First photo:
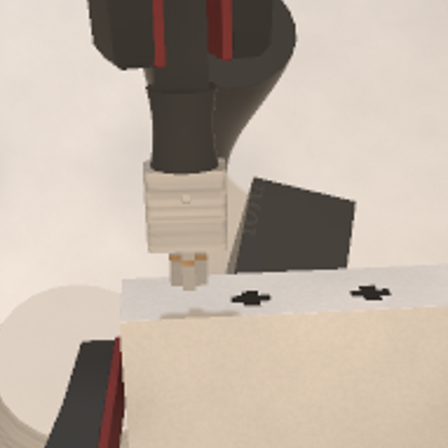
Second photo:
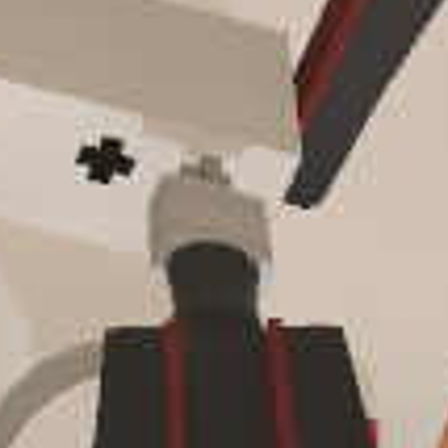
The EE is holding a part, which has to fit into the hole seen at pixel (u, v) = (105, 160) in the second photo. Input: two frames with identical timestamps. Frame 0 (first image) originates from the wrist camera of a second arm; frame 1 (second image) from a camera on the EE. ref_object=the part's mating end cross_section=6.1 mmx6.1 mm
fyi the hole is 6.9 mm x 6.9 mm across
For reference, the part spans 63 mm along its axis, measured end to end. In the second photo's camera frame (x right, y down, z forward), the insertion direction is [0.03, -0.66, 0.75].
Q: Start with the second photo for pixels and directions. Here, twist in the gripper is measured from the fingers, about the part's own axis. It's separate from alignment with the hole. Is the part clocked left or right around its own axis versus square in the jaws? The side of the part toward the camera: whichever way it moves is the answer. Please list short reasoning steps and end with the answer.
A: Across its tip, its midline runs from (179, 168) to (227, 181)
Square in the fingers, that would run from (177, 175) to (229, 174)
So it's rolled about 19° right
=> right
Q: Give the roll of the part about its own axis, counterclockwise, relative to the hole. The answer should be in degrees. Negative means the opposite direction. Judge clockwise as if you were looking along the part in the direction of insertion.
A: -1
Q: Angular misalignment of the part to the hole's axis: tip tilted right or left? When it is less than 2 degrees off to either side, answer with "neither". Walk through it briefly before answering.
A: Tip at (203, 174)
30 mm back along its center line: (217, 326)
If it were straight, that would be at (211, 343)
The difference has a component of 5.8 px right
At about 9.51 px/mm, that's 5.8 / 9.51 = 0.6 mm
Its back end leans asin(0.6 / 30) = 1° that way, so its tip points left
=> neither
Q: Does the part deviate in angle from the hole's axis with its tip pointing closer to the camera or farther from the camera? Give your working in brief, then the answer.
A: If it were straight, the part would be seen about 36° from end-on
It's seen about 32° from end-on
Its back end leans 36 - 32 = 4° closer to the camera, so its tip points farther from the camera
=> farther
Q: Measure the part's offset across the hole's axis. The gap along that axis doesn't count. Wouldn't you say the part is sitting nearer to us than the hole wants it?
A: Yes
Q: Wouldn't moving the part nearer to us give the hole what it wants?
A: No
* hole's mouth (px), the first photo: (250, 298)
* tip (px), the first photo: (189, 283)
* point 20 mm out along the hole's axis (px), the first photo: (248, 185)
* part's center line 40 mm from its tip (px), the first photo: (179, 34)
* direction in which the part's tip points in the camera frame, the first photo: [0.01, 0.87, 0.49]
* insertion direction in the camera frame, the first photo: [0.02, 0.91, 0.42]
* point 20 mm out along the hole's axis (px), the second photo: (103, 264)
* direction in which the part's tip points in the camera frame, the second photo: [0.02, -0.61, 0.80]
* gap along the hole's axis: 5.2 mm
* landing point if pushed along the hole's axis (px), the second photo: (202, 149)
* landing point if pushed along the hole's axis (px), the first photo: (190, 312)
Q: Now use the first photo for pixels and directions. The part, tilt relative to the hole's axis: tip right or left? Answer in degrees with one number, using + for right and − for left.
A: 0
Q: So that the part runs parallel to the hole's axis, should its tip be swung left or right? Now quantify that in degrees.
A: 0 degrees
